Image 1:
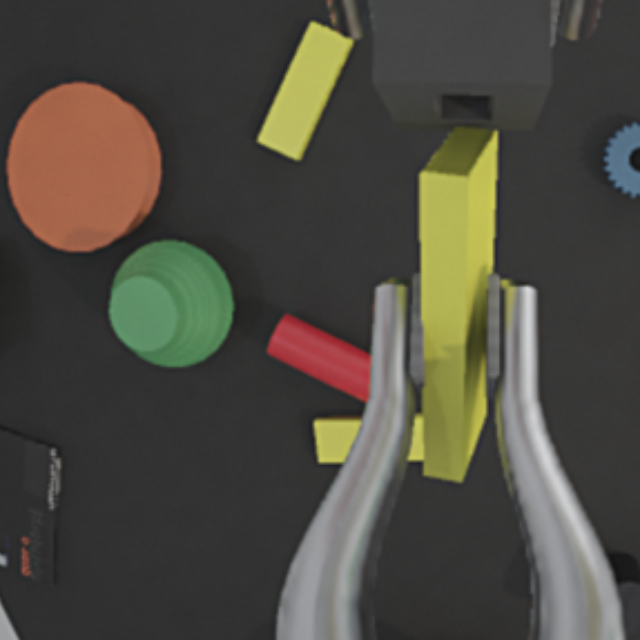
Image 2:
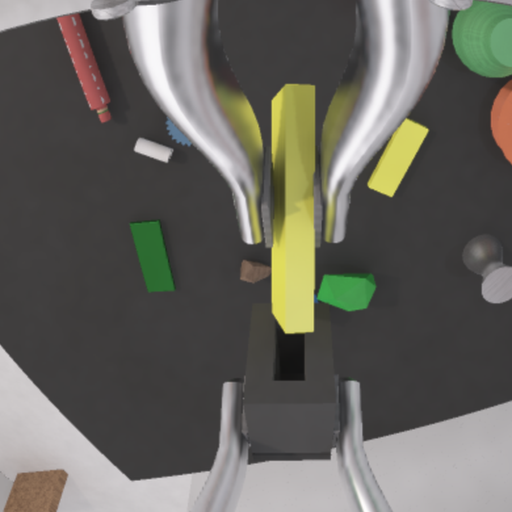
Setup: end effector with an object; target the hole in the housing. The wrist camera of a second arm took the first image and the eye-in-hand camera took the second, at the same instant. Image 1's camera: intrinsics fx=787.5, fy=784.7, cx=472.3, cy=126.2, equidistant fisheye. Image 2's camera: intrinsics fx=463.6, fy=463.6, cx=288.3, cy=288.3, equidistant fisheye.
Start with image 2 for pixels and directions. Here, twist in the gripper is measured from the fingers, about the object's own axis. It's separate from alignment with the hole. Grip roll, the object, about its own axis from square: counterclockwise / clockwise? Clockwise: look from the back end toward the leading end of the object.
counterclockwise
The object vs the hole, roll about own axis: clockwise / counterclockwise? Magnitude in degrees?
12° counterclockwise
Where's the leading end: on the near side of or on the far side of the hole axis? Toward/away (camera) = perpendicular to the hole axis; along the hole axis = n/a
far side
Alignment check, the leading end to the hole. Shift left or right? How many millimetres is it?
0.5 mm left
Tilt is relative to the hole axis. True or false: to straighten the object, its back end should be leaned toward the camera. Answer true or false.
true
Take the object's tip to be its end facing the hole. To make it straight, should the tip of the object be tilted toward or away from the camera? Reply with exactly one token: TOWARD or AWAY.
AWAY
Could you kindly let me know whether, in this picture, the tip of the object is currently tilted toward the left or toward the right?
The tip is tilted toward the left.
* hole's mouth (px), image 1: (464, 110)
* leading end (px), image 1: (461, 149)
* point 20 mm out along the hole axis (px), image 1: (463, 262)
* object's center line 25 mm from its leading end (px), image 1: (458, 304)
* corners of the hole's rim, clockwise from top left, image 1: (434, 95), (491, 95), (489, 122), (441, 122)
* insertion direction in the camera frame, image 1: [0.01, -0.99, 0.17]
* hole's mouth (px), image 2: (290, 348)
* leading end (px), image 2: (291, 321)
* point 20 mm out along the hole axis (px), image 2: (287, 284)
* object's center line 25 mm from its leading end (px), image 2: (291, 215)
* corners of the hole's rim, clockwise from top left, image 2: (276, 320), (304, 320), (304, 379), (274, 379)
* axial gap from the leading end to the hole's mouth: 4.6 mm
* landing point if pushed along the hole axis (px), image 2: (291, 335)
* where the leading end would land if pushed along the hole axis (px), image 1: (462, 116)
